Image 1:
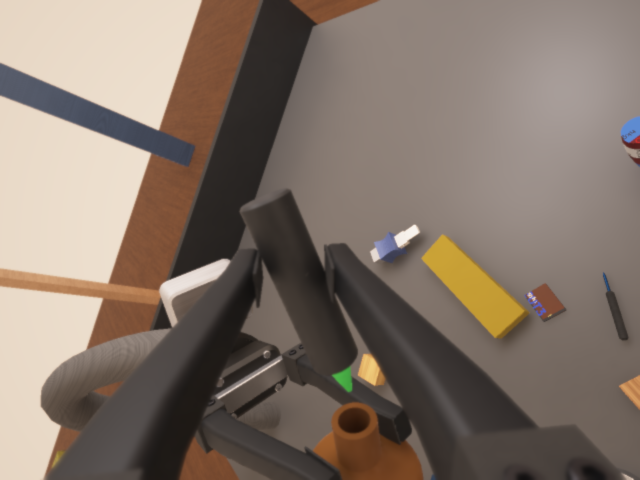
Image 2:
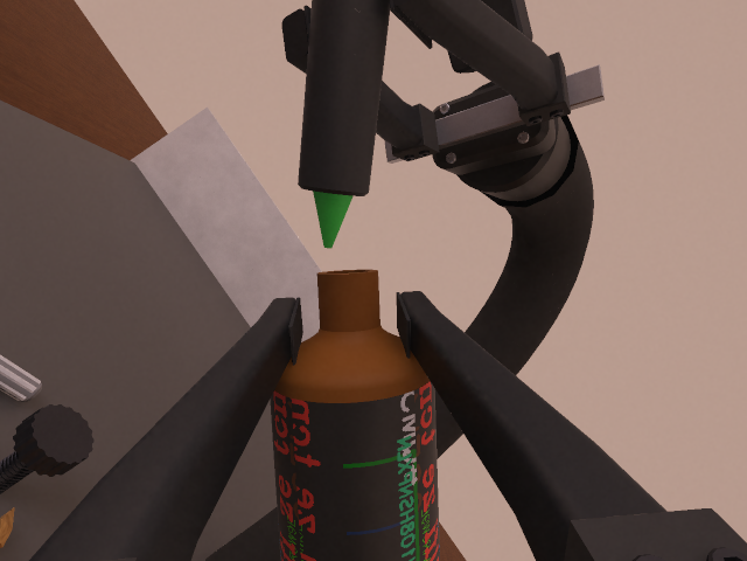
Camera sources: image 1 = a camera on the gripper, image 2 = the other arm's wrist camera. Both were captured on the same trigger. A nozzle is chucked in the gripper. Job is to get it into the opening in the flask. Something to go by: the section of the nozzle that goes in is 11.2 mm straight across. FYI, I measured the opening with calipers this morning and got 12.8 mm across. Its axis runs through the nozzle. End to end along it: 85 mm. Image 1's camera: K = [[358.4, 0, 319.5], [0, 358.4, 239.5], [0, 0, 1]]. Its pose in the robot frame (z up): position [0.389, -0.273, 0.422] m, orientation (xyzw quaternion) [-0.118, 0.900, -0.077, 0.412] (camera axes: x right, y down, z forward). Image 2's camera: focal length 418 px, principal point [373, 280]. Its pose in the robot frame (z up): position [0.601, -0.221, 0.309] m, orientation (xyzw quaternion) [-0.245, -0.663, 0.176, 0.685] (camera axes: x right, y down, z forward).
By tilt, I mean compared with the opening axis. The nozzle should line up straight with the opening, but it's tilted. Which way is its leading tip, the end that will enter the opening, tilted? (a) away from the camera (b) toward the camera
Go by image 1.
b
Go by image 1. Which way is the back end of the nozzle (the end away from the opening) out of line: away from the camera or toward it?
Away from the camera
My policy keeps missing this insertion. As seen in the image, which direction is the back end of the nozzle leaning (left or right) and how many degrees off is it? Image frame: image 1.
Left, 12.8 degrees
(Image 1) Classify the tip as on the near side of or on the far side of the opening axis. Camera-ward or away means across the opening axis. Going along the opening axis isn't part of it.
far side
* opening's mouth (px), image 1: [354, 419]
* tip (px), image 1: [349, 389]
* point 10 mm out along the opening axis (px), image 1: [350, 399]
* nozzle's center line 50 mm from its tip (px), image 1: [302, 284]
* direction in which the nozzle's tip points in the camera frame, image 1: [0.37, 0.89, 0.26]
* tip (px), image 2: [327, 247]
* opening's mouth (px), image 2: [347, 271]
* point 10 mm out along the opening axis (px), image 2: [346, 237]
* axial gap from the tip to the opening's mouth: 7 mm
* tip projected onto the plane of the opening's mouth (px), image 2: [329, 274]
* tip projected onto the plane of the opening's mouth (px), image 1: [351, 404]
